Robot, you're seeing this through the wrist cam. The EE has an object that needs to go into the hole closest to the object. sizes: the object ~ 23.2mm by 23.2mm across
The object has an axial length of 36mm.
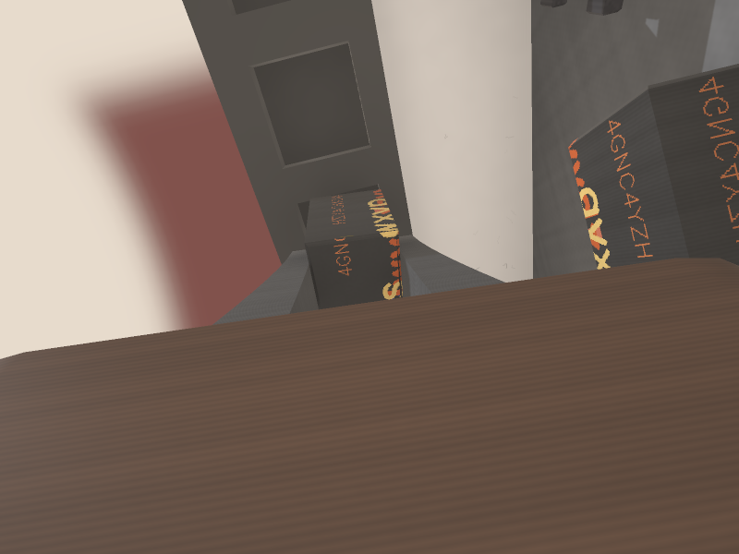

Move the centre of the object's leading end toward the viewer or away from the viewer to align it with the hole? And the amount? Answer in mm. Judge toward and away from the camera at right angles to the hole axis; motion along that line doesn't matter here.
4.7 mm away
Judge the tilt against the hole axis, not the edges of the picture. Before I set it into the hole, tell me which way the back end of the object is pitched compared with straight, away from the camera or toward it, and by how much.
Away from the camera by 3°
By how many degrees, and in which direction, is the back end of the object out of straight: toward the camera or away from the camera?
3°, away from the camera
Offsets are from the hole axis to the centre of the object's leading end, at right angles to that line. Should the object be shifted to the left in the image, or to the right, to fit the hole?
It should be shifted to the left.
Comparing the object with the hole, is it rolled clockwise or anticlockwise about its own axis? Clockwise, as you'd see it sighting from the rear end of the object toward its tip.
Clockwise
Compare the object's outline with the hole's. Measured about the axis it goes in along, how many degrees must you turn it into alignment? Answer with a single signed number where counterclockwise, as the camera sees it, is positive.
+6 degrees
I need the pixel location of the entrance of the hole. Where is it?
(346, 234)
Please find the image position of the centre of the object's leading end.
(349, 225)
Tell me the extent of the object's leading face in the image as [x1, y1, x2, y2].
[313, 191, 383, 257]
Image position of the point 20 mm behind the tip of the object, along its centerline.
(353, 251)
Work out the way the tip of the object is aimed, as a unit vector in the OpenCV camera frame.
[-0.10, -0.50, 0.86]
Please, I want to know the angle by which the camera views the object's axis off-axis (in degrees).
22
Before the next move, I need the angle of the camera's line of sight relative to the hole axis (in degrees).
20
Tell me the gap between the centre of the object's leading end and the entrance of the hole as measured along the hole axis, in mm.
4.3
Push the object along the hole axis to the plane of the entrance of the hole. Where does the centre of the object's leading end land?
(349, 221)
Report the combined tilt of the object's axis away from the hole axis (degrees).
4
